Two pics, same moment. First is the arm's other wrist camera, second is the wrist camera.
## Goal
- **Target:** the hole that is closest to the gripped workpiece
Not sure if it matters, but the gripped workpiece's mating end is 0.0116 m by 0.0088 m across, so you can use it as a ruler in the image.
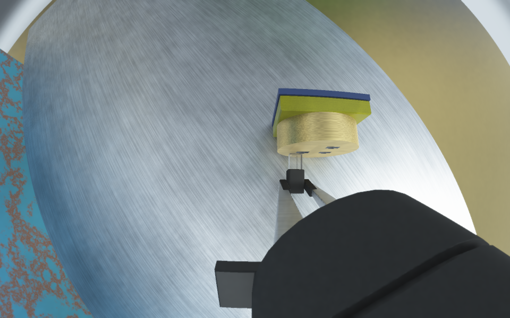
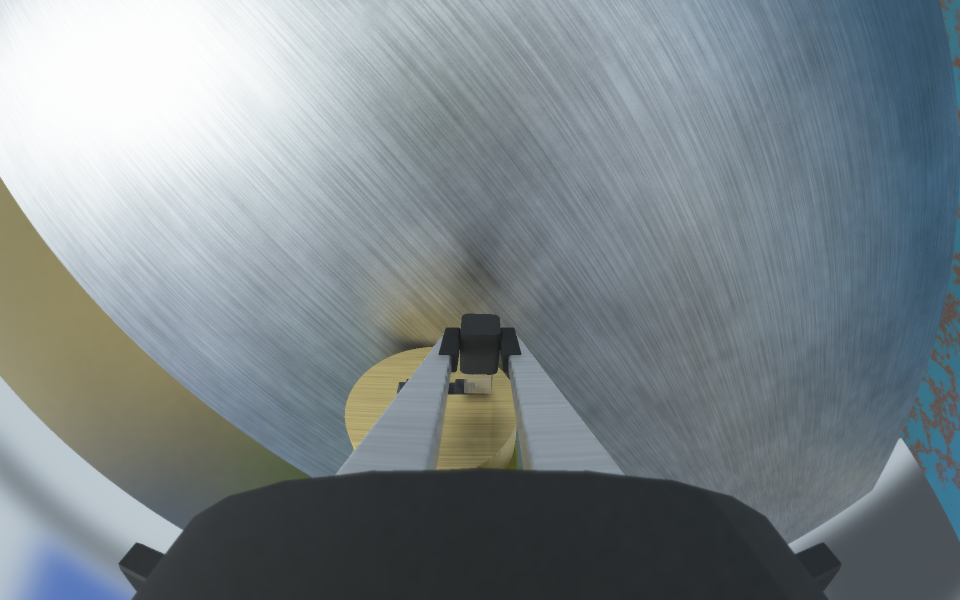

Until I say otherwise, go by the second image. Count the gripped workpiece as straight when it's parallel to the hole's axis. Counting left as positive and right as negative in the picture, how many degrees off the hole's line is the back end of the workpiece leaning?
-2°

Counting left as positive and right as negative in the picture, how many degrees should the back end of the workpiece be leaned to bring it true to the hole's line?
2°

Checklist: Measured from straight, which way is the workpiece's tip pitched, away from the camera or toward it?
The tip is pitched 2° away from the camera.

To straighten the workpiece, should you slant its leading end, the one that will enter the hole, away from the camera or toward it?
toward

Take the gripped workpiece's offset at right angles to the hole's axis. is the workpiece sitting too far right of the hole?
yes

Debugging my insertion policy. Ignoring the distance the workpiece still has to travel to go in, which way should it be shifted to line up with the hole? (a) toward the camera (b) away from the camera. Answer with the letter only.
b

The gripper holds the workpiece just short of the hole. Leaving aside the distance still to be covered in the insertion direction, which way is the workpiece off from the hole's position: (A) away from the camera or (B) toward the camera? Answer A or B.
B

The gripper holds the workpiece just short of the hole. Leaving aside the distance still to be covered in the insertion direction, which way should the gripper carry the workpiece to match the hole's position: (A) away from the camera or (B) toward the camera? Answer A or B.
A
